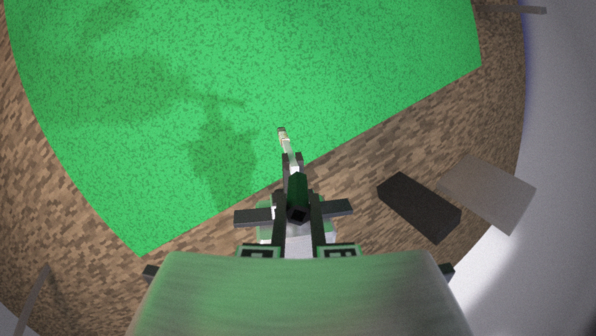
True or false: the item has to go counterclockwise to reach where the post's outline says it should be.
True.
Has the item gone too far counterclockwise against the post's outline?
No
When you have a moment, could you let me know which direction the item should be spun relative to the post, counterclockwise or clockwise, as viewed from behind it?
Counterclockwise
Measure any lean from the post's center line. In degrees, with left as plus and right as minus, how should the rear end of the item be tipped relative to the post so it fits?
-8°
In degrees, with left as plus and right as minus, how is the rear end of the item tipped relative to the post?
+8°
